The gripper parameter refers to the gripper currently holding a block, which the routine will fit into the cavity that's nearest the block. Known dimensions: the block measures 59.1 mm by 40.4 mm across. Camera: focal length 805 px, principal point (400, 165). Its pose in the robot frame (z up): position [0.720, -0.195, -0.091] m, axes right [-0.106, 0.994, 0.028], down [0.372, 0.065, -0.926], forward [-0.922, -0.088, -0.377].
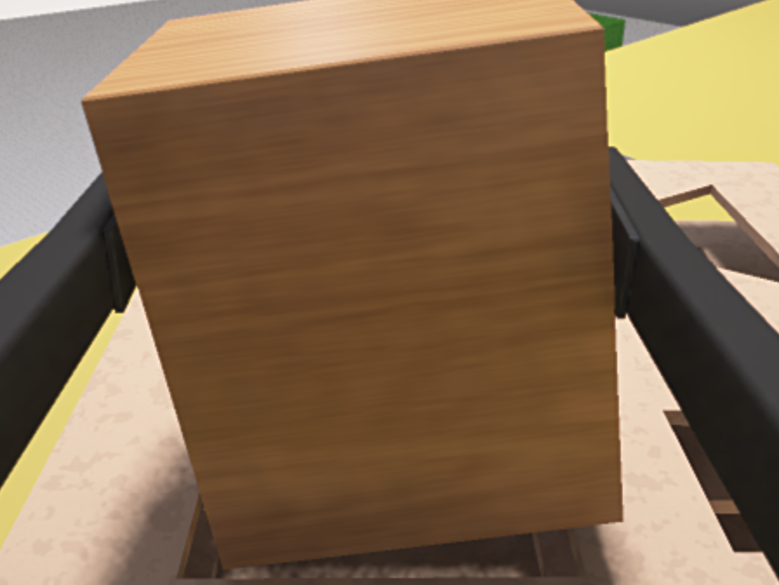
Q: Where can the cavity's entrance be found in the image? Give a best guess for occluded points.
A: (382, 473)
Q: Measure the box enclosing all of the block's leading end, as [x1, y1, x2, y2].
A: [223, 355, 623, 571]
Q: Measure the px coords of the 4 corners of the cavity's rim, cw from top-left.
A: (225, 394), (535, 395), (587, 576), (176, 578)
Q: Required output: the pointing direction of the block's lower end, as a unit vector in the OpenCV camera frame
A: [0.14, 0.91, 0.38]
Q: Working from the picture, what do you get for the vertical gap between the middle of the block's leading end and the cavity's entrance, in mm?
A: 5.1
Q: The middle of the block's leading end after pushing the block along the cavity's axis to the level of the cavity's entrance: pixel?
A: (415, 473)
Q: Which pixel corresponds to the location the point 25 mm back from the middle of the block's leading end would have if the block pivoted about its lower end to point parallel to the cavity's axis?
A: (422, 324)
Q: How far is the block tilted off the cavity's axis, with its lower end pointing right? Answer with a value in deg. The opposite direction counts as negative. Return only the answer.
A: 9
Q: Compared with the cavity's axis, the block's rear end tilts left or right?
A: left
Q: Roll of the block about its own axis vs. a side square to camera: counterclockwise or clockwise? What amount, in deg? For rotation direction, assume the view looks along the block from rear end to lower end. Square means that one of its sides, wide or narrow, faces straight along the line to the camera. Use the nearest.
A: 4° clockwise
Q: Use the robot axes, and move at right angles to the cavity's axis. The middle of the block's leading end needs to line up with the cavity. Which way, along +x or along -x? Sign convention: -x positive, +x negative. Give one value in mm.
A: -0.9
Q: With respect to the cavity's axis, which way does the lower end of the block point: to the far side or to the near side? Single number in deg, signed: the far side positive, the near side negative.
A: 1
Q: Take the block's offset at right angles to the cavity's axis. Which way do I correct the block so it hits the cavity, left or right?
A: left
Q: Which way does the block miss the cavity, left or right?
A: right
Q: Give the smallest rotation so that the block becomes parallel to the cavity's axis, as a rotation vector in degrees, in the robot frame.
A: [-9, -2, 0]
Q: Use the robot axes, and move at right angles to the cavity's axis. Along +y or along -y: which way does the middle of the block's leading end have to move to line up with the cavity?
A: -y
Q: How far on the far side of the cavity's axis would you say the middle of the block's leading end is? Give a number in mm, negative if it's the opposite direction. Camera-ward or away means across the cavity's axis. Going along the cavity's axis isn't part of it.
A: 0.4
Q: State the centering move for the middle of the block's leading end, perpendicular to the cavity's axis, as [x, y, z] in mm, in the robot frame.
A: [0.9, -5.6, 0.0]
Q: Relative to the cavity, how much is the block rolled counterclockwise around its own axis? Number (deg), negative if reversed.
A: 0
